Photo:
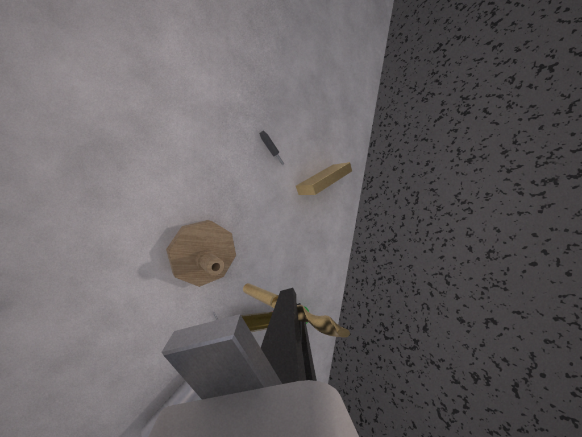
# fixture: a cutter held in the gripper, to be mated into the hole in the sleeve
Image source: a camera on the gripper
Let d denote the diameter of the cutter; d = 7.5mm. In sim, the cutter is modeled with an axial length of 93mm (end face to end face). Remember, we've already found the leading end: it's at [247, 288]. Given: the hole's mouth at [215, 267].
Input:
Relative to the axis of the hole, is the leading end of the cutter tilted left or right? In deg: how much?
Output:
right, 2.6 degrees

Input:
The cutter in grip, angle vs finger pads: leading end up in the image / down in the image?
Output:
down

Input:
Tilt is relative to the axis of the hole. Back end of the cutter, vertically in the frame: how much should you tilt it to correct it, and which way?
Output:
9.1°, down

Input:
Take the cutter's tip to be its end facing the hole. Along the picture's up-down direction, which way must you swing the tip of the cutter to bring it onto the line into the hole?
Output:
Upward
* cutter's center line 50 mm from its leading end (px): [284, 305]
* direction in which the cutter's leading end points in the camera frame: [-0.58, 0.07, 0.81]
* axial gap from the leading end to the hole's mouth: 68.9 mm
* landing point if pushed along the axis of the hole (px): [215, 265]
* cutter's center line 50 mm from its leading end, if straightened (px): [288, 317]
